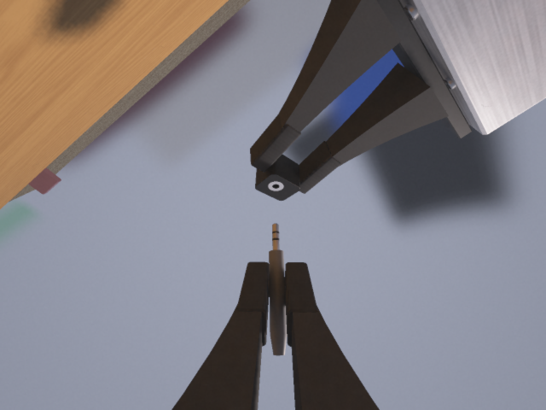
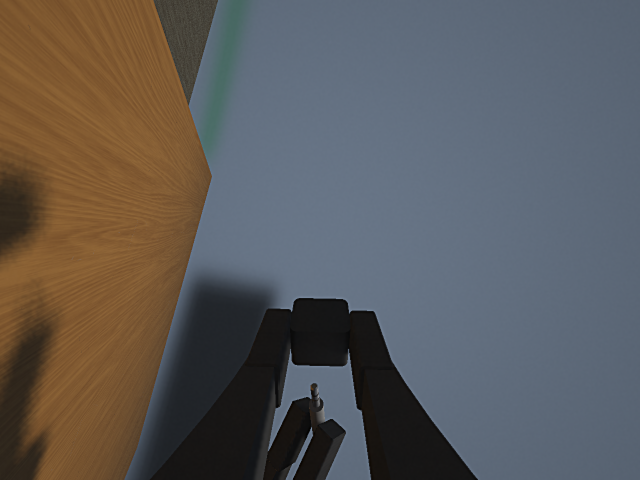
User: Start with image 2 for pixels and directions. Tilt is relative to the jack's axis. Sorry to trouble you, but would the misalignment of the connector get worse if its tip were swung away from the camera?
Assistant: No
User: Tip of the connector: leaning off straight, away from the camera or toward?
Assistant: Toward
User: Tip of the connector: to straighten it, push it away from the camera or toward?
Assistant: Away
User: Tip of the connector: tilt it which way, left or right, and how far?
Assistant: 4° to the right
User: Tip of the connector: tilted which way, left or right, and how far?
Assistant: 4° to the left
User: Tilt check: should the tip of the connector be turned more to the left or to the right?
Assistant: right
